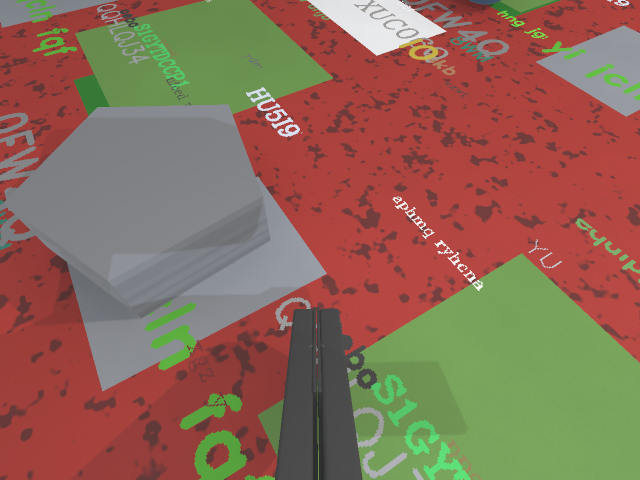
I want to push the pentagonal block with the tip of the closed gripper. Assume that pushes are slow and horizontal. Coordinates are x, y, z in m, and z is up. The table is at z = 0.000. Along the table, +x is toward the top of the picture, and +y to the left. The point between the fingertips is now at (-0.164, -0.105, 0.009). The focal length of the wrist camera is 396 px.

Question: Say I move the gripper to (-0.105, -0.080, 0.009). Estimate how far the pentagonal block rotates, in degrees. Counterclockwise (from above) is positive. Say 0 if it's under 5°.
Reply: 28
